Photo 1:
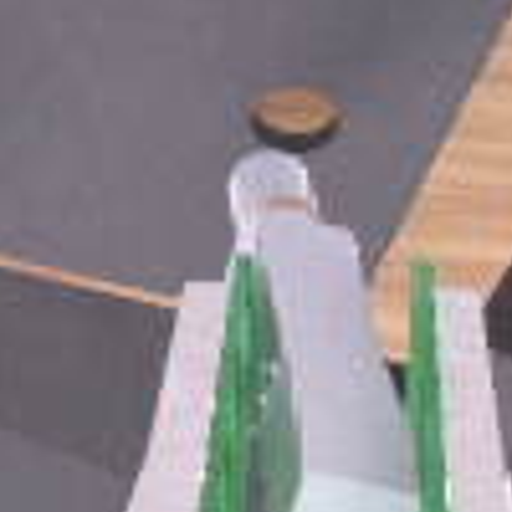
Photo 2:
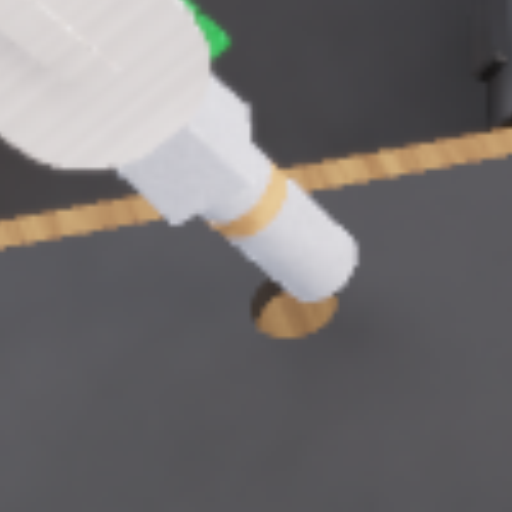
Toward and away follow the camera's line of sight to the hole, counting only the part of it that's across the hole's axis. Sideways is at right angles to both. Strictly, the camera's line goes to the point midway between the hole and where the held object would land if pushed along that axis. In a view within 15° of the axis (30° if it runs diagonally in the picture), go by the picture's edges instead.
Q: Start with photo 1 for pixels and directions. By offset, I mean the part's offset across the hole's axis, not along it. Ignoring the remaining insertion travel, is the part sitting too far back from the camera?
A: Yes.
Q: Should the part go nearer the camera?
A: Yes
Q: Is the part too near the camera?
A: No
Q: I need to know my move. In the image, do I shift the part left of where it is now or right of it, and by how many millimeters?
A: Right of it, 1.9 mm
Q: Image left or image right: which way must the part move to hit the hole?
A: Image right
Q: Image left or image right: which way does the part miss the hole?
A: Image left
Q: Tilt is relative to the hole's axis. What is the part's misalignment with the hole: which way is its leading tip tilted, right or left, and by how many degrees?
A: Left, 7.1 degrees
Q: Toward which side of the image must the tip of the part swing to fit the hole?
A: Right
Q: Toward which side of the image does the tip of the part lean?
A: Left
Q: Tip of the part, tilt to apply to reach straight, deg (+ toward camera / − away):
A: 21.9°
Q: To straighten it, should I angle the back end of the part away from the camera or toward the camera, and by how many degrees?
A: Away from the camera, 21.9 degrees
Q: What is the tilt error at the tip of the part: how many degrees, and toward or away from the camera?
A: 21.9° away from the camera
